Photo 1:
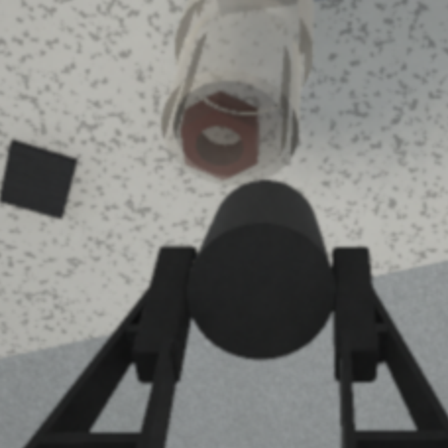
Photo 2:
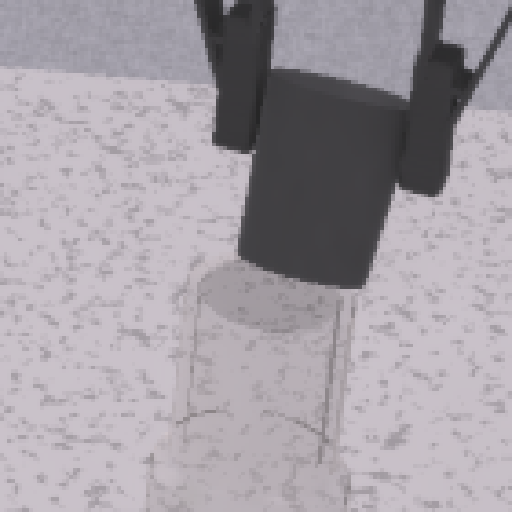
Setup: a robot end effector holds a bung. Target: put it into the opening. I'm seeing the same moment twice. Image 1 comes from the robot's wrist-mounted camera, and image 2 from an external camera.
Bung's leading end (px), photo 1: (265, 229)
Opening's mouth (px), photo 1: (230, 130)
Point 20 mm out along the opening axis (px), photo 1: (222, 178)
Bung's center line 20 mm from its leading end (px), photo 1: (263, 261)
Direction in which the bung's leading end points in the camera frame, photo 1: [-0.08, -0.25, 0.96]
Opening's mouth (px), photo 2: (270, 294)
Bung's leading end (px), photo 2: (300, 268)
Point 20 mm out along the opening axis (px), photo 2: (280, 207)
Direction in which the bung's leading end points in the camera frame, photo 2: [-0.22, 0.97, 0.08]
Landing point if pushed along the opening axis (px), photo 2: (291, 347)
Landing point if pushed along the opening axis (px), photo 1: (269, 186)

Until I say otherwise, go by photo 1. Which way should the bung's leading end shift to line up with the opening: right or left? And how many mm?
11.7 mm left

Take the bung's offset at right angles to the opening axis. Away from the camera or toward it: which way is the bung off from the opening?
away

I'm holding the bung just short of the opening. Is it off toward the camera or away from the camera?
It's off away from the camera.

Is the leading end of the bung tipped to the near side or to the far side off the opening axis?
Far side

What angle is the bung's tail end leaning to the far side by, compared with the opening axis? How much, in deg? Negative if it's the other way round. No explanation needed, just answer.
-20

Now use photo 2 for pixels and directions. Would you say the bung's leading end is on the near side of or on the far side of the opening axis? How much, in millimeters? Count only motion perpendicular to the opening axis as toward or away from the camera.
19.0 mm to the near side

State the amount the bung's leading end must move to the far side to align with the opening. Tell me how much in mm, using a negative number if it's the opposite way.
19.0
